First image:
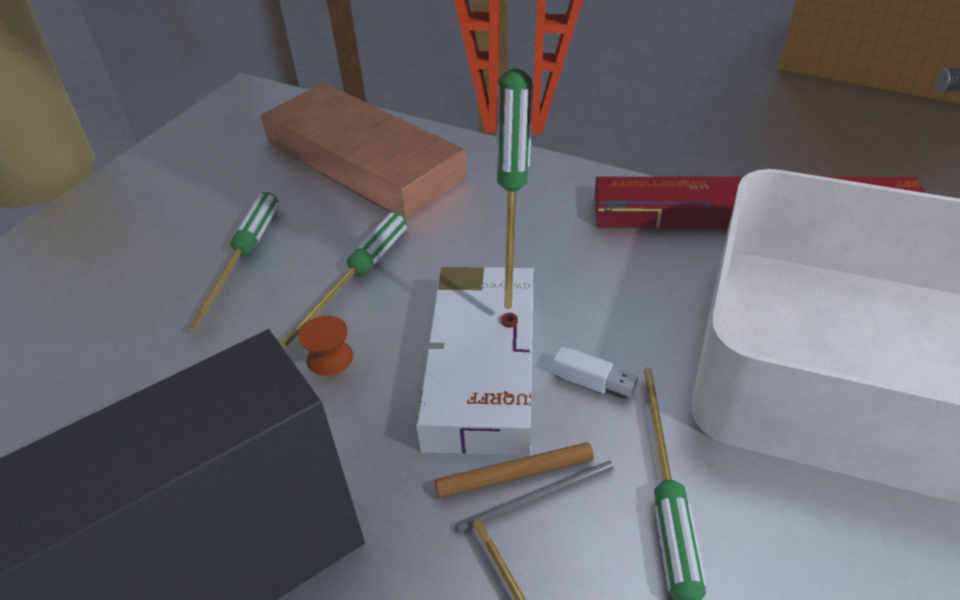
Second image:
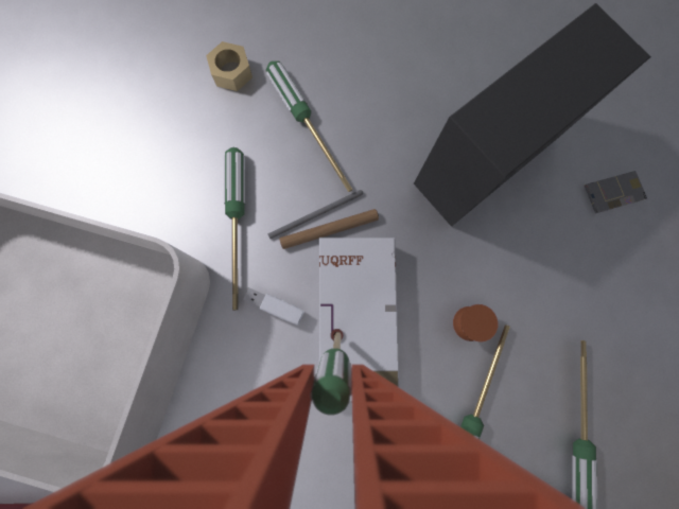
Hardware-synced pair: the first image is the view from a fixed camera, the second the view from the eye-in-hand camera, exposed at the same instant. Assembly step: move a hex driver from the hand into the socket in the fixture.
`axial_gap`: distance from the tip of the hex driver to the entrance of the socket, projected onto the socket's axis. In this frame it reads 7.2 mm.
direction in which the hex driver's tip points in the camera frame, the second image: [0.00, 0.00, 1.00]
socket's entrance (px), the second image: (336, 335)
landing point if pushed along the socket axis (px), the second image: (337, 335)
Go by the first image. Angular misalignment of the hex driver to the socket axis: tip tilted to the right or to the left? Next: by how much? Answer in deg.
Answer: 2.6° left
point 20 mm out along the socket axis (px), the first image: (508, 286)
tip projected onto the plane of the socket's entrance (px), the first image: (508, 318)
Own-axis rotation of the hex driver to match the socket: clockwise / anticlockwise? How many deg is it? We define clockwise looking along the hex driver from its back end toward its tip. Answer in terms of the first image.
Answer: Unclear from this view: probably between 10.0° clockwise and 30.0° anticlockwise. A closer look or another angle would help.
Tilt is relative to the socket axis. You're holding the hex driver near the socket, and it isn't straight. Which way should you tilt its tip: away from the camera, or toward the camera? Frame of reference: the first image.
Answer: away
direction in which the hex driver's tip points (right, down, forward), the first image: [-0.02, 0.83, 0.56]
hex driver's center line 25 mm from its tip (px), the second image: (337, 344)
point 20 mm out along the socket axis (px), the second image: (337, 335)
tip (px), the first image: (507, 307)
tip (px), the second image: (338, 335)
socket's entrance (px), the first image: (509, 318)
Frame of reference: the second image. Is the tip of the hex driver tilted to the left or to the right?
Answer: The tip is tilted to the right.
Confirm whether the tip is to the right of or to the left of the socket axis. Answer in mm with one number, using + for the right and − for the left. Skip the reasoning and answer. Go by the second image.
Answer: 1
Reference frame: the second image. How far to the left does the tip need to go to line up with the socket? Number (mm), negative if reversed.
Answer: 1
